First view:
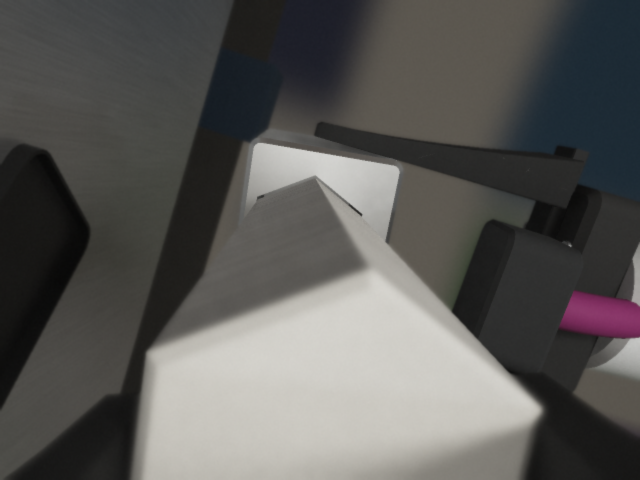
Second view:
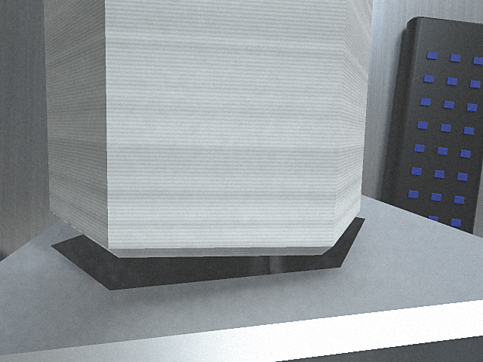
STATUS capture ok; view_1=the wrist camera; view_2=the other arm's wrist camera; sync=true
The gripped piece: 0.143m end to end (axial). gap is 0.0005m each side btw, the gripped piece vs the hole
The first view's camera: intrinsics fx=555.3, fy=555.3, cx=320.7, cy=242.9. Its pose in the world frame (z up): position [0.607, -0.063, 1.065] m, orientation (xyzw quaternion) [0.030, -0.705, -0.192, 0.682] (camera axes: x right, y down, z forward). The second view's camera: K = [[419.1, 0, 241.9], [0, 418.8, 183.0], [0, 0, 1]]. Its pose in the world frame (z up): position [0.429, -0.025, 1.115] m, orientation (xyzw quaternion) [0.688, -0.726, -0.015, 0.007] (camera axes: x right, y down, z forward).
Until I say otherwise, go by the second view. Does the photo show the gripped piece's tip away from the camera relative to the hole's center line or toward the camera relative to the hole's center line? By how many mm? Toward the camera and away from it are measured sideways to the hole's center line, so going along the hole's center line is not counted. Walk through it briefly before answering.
The second view: leading end at (212, 219), hole at (215, 231)
The first view: leading end at (305, 236), hole at (305, 235)
Let g be the gap along the axis, d the offset away from the second view's camera, and s the offset to the right in the second view
s ≈ -0.3 mm
In the second view it looks 1.6 mm out along the axis: 0.97 g + 0.24 d = 1.6
In the first view it looks 0.0 mm across the axis (right is positive): -0.98 d + 0.21 s = 0.0
Solving: g = 1.7 mm, d = -0.1 mm
So: toward, 0.1 mm
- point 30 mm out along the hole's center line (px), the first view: (305, 259)
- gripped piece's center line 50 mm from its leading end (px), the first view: (308, 268)
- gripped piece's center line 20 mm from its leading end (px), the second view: (215, 64)
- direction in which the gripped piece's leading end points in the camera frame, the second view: [-0.03, 0.99, 0.12]
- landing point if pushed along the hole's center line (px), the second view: (213, 231)
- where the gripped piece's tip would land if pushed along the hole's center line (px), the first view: (305, 235)
